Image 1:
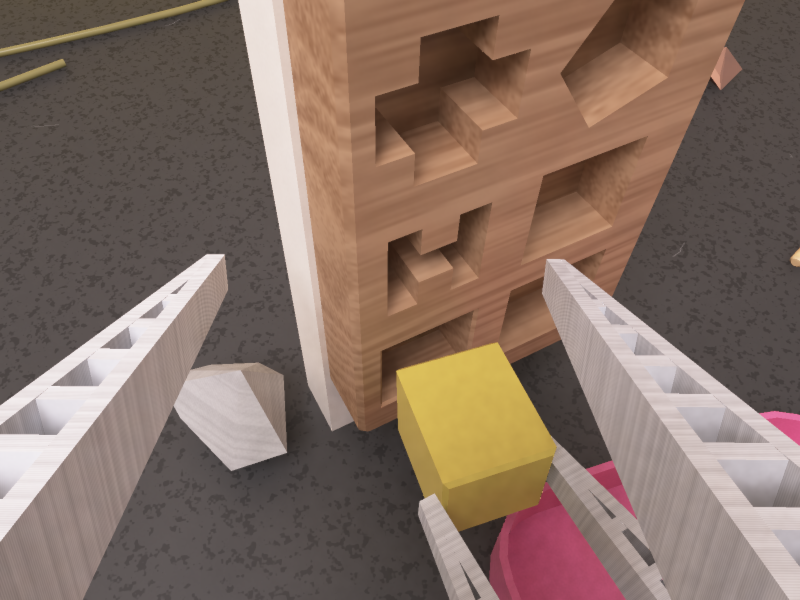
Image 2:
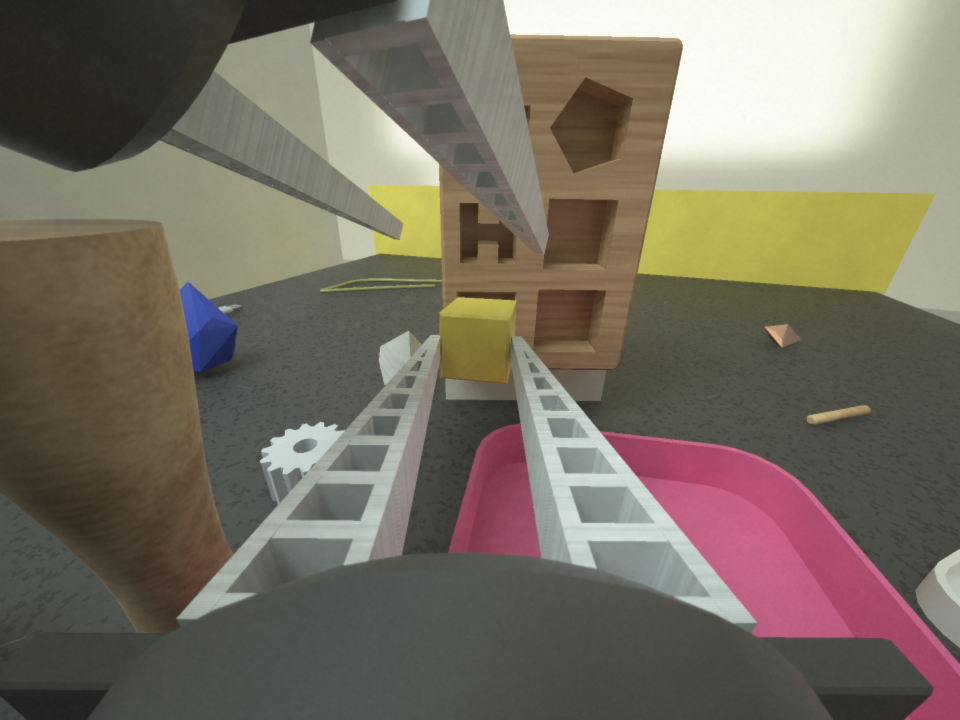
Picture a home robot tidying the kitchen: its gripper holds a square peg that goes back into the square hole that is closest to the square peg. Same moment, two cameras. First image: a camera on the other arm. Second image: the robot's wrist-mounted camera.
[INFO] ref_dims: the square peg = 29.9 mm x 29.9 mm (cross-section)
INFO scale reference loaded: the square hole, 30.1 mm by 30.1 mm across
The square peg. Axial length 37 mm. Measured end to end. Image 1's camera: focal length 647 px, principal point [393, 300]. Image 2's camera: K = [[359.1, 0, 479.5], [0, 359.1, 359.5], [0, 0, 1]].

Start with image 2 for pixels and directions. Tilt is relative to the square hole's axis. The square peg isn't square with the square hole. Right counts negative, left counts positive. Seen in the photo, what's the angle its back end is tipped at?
9.5°
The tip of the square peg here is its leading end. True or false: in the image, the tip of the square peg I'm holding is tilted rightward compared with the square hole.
True
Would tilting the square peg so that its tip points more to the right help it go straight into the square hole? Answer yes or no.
no
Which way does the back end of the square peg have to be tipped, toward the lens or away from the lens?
Away from the lens
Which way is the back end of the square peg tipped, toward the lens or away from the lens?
Toward the lens
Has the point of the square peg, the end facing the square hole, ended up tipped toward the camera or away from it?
Away from it
